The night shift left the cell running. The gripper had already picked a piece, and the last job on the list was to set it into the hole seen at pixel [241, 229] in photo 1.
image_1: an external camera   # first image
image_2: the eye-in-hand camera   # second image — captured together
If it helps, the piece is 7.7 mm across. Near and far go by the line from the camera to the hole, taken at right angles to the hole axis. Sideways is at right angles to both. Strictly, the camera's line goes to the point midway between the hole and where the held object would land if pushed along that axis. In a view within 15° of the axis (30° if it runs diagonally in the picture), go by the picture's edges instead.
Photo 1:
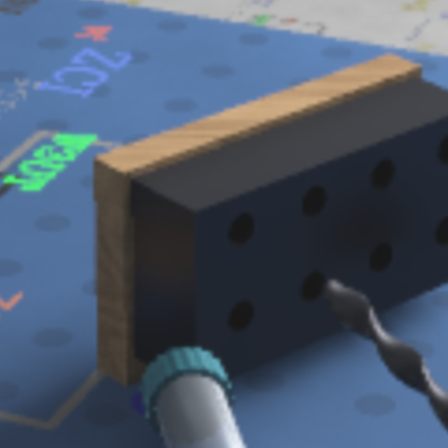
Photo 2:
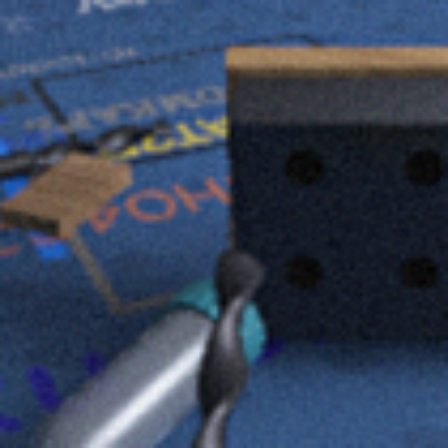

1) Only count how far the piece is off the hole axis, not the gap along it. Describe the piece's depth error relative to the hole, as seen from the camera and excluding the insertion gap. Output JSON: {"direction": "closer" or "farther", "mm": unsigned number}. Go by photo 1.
{"direction": "closer", "mm": 11.5}
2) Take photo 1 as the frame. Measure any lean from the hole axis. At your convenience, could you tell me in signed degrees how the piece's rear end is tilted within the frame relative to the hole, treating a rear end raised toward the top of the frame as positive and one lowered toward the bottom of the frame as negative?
-15.2°
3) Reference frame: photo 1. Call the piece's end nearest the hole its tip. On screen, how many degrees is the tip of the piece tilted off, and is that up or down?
15.2°, up
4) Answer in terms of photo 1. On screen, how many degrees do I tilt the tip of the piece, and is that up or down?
15.2°, down
